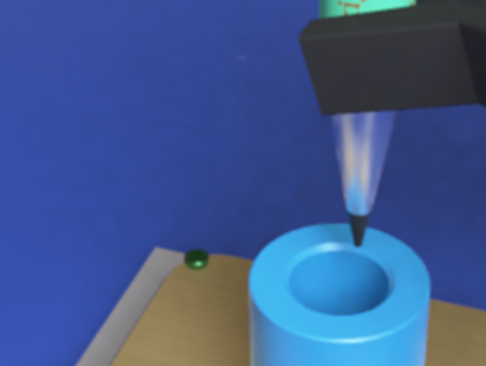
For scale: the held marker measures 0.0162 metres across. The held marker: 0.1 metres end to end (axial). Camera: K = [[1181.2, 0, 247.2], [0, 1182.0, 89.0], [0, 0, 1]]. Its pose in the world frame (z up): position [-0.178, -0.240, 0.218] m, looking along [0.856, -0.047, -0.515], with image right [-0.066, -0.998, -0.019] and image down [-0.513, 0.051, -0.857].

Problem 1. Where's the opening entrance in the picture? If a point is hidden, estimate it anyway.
(339, 278)
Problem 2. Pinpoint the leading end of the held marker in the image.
(357, 244)
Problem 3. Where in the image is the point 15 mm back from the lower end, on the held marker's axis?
(360, 181)
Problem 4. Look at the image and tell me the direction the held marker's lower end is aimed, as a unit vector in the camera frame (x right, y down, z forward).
[0.02, 0.86, 0.52]
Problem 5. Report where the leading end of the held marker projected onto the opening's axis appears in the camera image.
(339, 253)
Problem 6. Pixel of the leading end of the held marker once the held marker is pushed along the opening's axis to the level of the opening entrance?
(357, 268)
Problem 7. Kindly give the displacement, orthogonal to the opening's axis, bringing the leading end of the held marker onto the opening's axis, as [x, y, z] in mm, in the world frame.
[-2.4, 3.9, 0.0]
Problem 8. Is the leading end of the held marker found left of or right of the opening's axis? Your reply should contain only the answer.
right
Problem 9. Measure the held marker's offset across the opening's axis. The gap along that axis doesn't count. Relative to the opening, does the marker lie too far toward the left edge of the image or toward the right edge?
It lies too far toward the right edge.
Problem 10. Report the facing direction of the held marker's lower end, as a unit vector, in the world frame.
[0.00, 0.00, -1.00]
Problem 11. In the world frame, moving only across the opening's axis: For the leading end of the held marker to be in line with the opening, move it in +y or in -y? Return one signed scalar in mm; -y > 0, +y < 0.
-4
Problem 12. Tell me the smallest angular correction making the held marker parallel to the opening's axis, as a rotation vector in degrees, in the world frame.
[0, 0, 0]
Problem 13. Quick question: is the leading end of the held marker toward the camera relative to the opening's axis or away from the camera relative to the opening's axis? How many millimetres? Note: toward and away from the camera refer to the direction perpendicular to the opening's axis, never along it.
3 mm away
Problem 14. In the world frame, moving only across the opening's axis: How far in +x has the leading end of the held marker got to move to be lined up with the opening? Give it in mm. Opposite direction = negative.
-2
